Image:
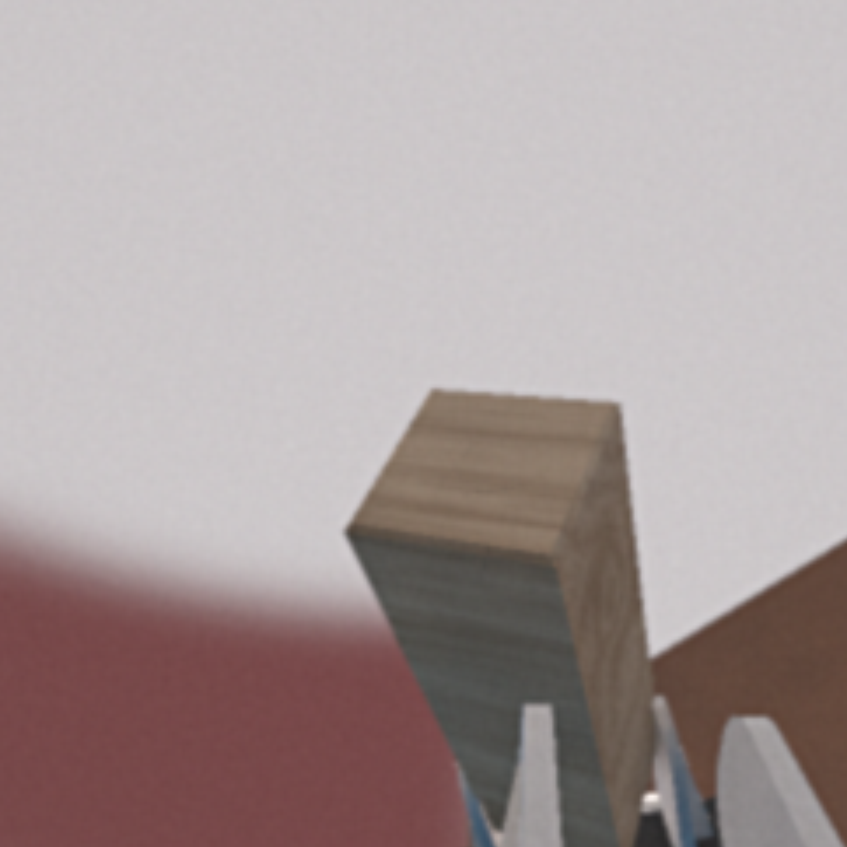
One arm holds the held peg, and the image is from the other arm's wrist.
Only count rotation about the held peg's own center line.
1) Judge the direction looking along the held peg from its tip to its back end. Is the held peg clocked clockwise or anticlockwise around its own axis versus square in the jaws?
Clockwise

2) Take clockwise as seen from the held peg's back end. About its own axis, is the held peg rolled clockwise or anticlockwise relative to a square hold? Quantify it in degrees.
Anticlockwise, 29°

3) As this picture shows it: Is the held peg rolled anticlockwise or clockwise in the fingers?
Clockwise

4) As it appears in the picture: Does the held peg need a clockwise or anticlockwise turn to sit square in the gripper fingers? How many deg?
Anticlockwise, 29°
